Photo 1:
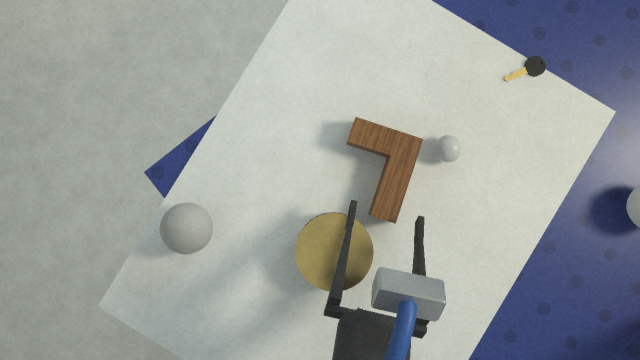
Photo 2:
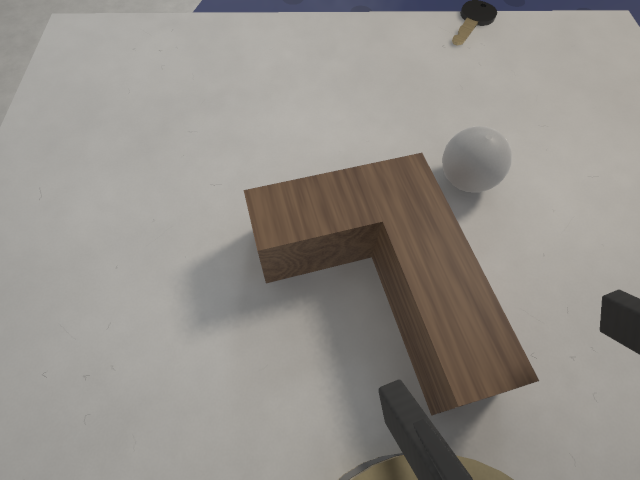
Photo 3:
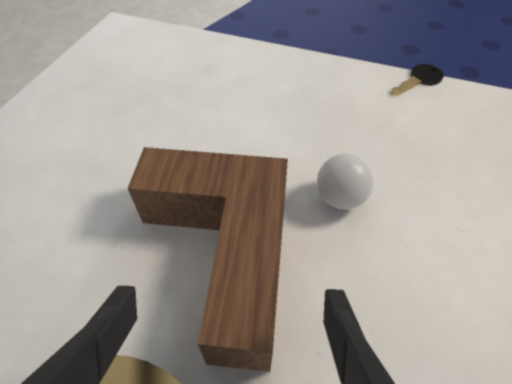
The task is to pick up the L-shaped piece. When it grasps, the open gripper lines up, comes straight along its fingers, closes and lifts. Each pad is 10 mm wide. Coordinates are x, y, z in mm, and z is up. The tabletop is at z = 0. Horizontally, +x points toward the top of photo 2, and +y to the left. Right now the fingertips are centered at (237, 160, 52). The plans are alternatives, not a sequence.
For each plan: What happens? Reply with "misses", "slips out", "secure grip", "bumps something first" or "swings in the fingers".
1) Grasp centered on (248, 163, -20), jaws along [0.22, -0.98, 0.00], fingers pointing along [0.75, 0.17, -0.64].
bumps something first
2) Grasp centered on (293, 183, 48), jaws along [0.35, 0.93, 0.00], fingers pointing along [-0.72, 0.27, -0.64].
misses
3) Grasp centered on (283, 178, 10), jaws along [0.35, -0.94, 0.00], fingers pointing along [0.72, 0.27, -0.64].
secure grip
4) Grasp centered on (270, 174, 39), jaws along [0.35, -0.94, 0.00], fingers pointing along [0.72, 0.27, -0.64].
misses
